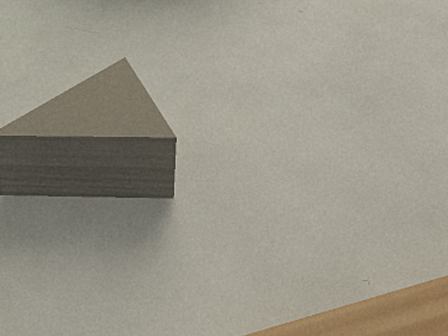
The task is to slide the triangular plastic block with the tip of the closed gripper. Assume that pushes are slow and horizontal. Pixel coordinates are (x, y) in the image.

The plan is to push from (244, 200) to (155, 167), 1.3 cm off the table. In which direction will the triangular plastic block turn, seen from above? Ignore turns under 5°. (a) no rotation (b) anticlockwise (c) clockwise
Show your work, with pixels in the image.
In the image, it goes mostly left.
The center of mass is at (98, 139). Projected to the push's height, it's at (99, 147).
The push's line passes through the center of mass.
Pushing left, through the center of mass, slides it with almost no turn.
Answer: a
